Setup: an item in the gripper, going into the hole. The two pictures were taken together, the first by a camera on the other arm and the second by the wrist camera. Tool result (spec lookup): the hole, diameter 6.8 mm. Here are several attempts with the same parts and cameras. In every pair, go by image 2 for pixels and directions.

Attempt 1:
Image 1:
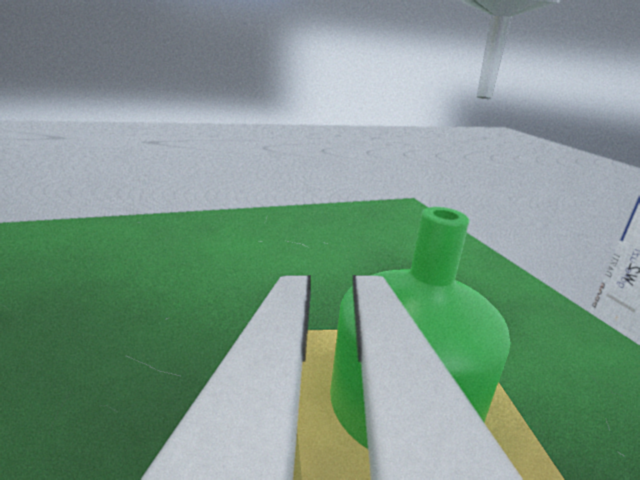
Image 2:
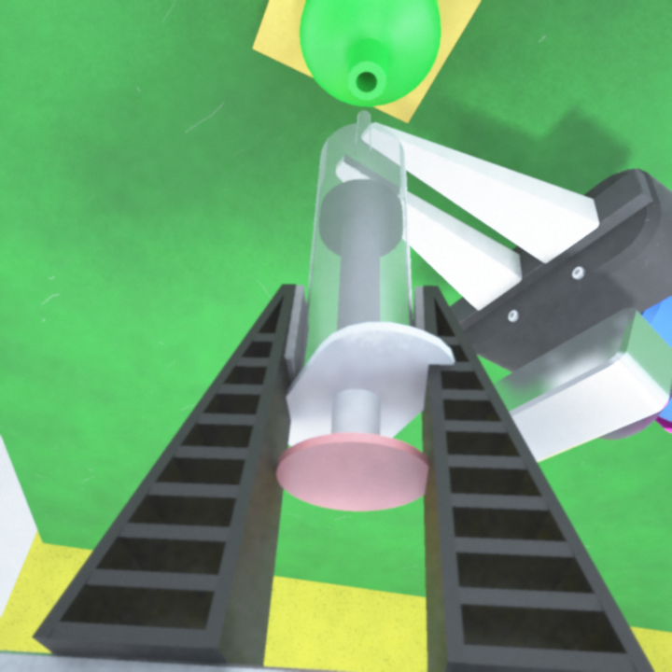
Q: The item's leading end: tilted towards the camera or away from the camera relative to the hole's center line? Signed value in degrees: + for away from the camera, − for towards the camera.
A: -4
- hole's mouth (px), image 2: (366, 82)
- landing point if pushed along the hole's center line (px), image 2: (367, 68)

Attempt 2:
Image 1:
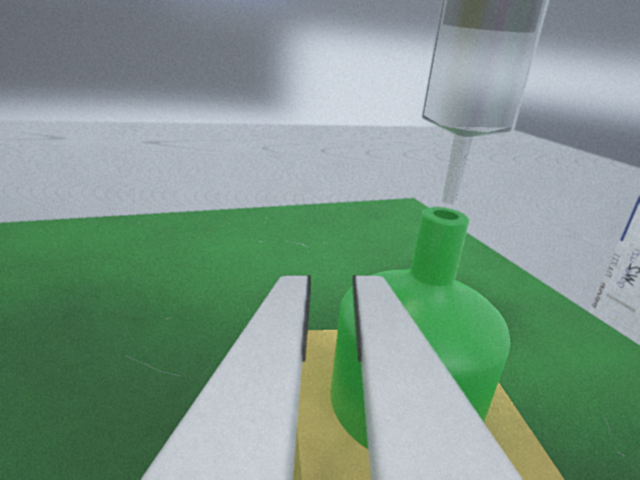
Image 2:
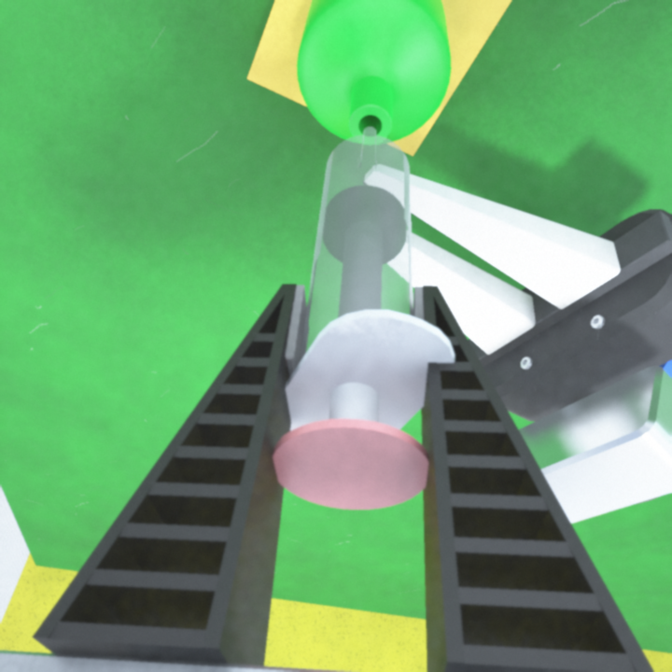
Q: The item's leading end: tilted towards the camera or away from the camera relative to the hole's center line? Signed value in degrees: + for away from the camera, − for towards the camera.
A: 0
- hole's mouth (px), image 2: (370, 126)
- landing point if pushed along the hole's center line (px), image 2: (370, 126)

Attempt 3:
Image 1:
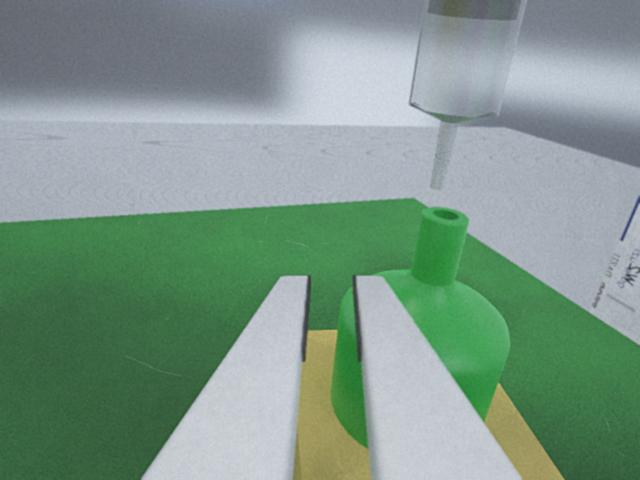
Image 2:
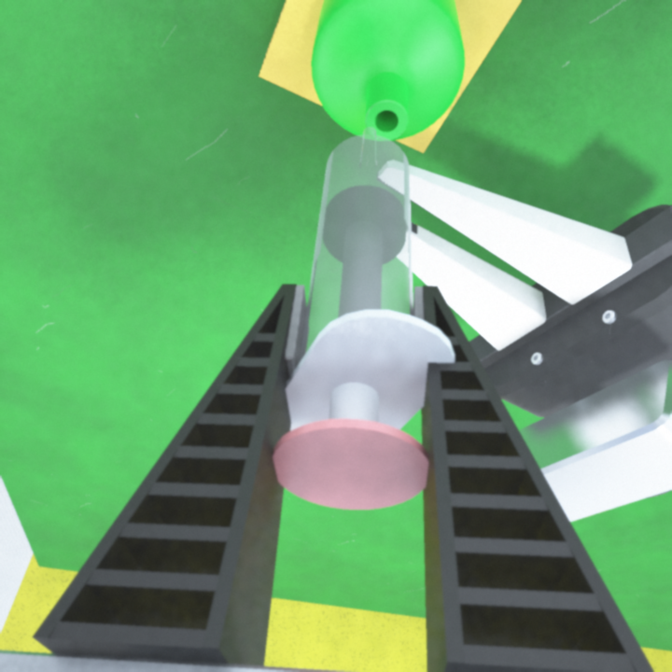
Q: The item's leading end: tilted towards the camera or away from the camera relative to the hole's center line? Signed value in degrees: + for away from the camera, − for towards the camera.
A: 0
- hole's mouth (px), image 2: (386, 121)
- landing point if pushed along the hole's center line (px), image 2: (370, 122)

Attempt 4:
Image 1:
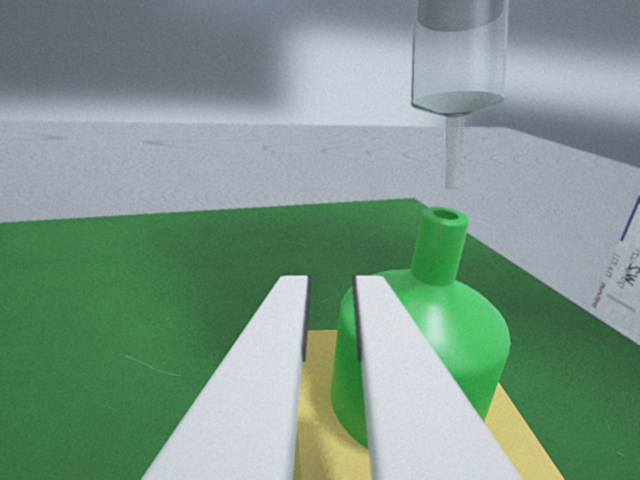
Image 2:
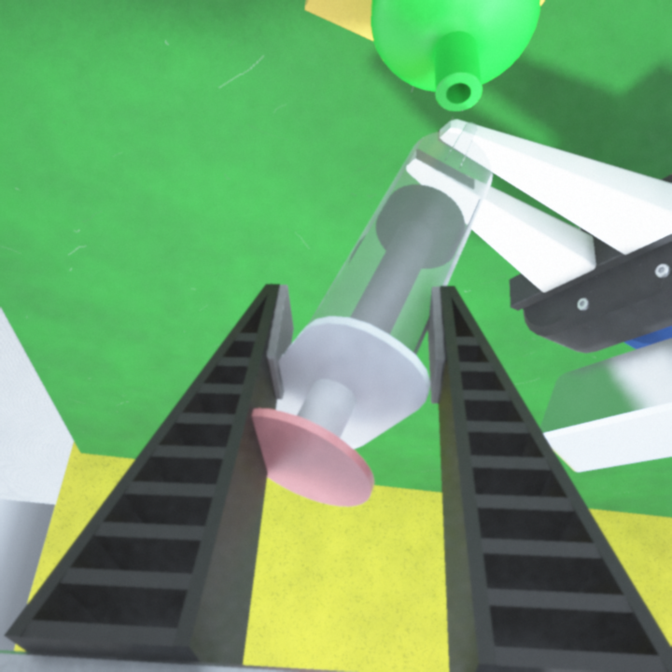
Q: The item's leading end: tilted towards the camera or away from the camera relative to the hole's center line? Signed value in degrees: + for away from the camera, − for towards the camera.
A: 13
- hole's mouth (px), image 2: (458, 93)
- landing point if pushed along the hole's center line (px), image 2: (469, 105)

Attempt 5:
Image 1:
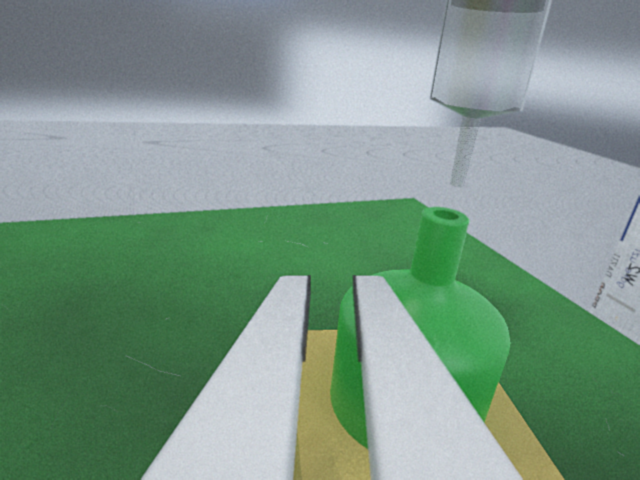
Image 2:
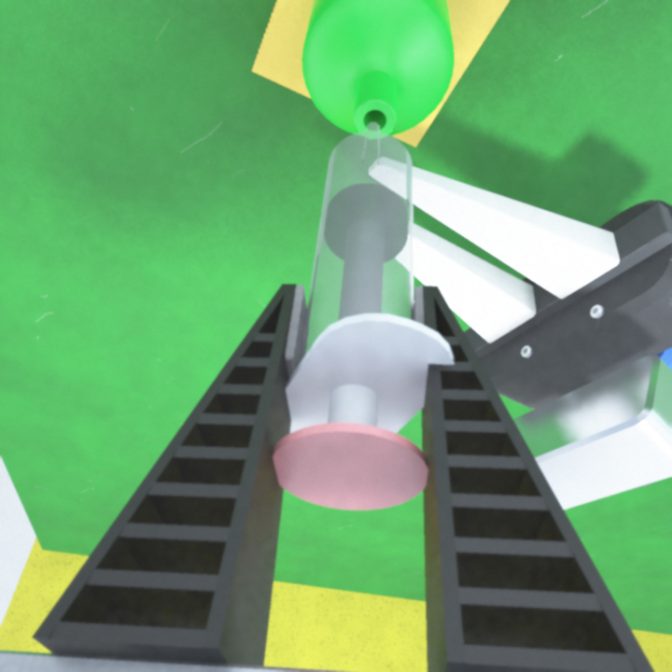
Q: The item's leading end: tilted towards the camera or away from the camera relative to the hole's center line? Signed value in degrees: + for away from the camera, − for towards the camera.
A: 0
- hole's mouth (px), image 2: (374, 120)
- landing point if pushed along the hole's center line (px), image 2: (373, 113)
